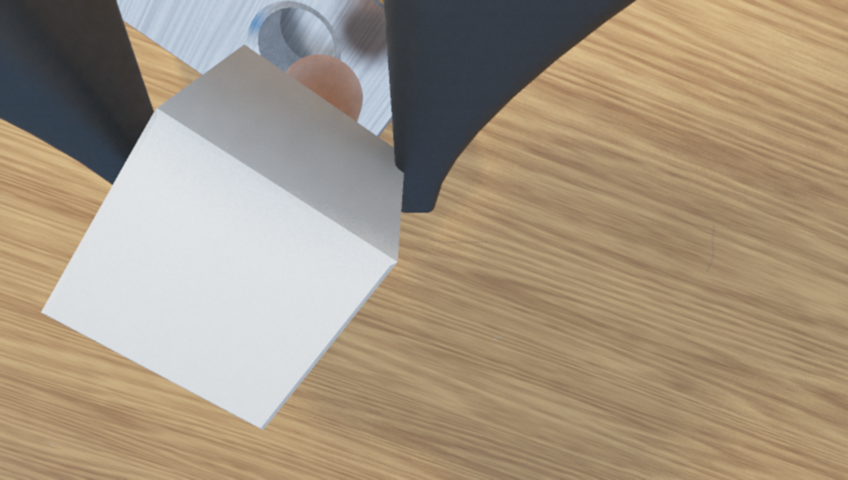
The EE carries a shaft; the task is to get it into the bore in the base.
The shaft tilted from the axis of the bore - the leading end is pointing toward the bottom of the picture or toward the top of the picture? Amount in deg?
down, 8°
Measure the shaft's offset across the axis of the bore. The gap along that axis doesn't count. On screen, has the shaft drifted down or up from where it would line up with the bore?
Down
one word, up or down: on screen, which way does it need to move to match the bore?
up
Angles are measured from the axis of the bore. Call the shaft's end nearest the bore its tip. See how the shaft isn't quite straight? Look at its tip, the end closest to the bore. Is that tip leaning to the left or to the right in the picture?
Left
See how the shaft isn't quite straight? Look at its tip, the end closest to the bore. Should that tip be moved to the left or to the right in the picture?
Right
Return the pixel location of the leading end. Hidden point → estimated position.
(322, 94)
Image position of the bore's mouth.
(293, 50)
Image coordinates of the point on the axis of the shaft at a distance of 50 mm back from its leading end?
(276, 178)
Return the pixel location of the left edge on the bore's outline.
(255, 48)
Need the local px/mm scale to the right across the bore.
4.2
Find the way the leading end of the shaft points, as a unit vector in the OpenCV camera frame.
[0.00, -0.43, 0.90]
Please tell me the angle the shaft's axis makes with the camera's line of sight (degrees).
16°
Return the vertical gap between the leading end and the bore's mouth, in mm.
19.5 mm
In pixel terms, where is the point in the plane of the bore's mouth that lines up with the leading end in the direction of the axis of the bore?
(344, 63)
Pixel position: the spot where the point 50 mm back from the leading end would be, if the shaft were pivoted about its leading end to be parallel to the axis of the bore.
(234, 219)
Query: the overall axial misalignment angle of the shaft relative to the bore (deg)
11°
